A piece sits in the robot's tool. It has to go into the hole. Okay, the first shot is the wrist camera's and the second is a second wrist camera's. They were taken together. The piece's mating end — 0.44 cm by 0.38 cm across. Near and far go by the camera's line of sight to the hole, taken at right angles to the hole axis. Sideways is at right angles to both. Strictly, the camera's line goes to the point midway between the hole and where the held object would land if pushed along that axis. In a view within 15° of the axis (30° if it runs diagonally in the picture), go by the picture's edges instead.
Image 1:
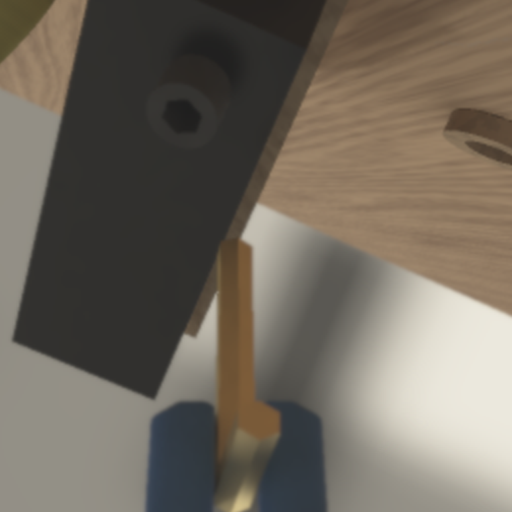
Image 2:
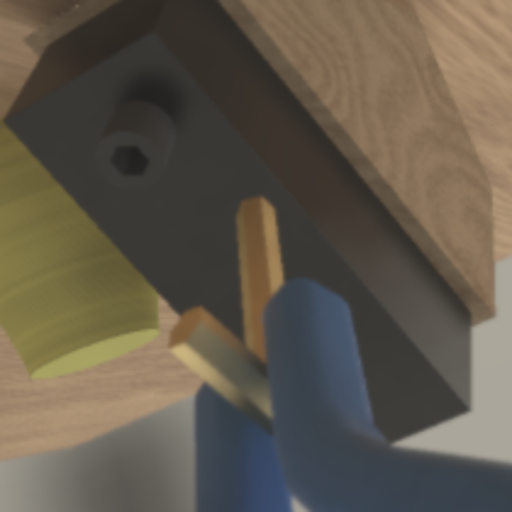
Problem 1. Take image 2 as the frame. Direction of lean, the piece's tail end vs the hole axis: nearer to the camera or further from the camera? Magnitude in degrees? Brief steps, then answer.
Tip at (255, 211)
10 mm back along its center line: (260, 261)
If it were straight, that would be at (240, 272)
The difference has a component of 14.9 px nearer to the camera
At about 7.27 px/mm, that's 14.9 / 7.27 = 2.0 mm
Its tail end leans asin(2.0 / 10) = 12° that way, so its tip points further from the camera
Final answer: Nearer, 12 deg

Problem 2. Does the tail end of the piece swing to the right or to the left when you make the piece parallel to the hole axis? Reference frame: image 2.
Left

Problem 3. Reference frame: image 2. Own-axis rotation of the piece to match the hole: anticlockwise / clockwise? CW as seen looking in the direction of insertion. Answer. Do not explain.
Clockwise
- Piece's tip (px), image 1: (235, 248)
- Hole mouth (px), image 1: (181, 116)
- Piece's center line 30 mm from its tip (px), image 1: (234, 463)
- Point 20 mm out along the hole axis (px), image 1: (124, 227)
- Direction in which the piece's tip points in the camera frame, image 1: [0.00, -0.79, 0.61]
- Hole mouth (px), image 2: (129, 161)
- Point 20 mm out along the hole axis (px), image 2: (80, 279)
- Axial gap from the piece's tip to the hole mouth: 4.5 mm
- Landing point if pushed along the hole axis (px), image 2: (261, 187)
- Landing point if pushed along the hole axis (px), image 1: (244, 225)

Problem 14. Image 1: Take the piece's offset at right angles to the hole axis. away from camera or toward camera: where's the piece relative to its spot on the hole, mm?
away from camera, 10.6 mm

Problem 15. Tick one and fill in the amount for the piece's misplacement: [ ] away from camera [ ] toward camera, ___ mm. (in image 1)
Away from camera, 10.6 mm
